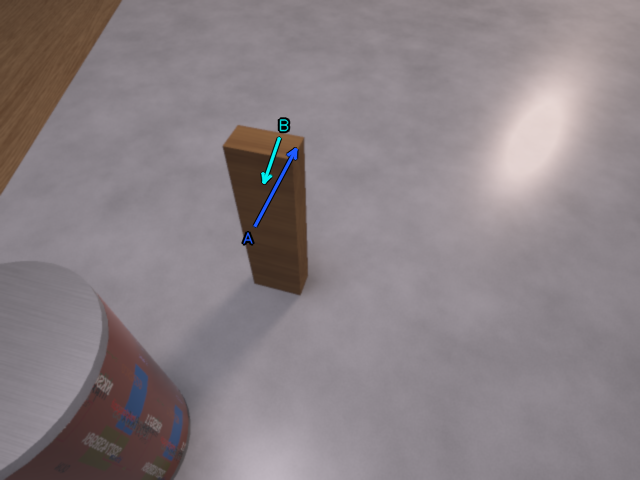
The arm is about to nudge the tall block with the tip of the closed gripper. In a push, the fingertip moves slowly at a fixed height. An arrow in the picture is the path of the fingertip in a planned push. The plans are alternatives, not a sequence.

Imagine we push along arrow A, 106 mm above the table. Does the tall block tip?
Yes.

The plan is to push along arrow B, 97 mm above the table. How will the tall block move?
It starts to tip over.
